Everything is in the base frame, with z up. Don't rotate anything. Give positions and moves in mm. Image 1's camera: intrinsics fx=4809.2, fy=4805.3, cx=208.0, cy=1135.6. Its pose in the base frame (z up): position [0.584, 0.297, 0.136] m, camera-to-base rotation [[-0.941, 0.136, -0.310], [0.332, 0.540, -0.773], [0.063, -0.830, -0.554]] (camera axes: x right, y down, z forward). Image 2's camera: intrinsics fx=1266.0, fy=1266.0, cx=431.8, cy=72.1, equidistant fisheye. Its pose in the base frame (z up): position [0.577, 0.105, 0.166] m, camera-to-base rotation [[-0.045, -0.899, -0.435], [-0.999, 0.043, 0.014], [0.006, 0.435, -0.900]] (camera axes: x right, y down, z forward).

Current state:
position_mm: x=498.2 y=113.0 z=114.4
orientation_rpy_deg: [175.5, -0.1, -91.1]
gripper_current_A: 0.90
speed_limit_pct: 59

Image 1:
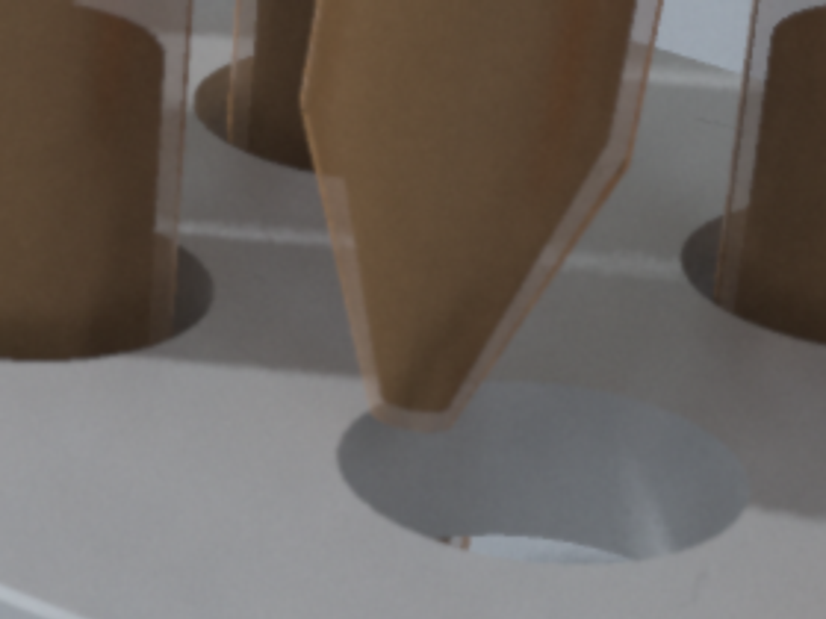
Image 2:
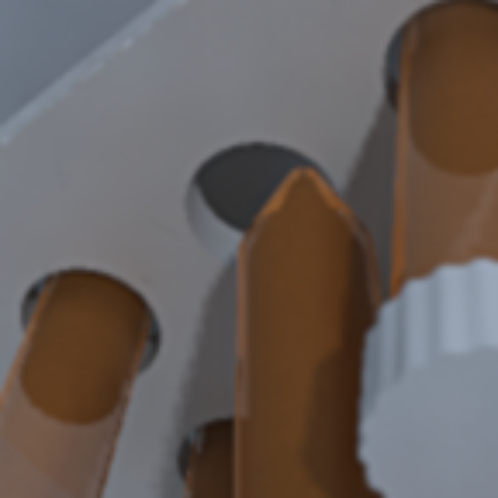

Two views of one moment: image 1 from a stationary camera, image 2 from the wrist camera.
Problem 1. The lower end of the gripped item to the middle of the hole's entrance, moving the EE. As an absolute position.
x=494.0 y=118.0 z=114.0
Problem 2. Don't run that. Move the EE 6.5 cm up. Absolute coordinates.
x=498.2 y=113.0 z=179.4
